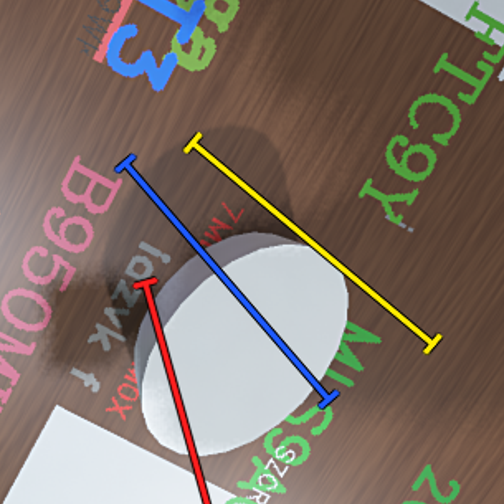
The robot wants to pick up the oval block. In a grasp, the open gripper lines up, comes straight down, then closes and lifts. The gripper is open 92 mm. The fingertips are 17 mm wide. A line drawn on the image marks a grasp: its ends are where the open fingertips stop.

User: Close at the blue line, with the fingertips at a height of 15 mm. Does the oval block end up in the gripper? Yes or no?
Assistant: Yes
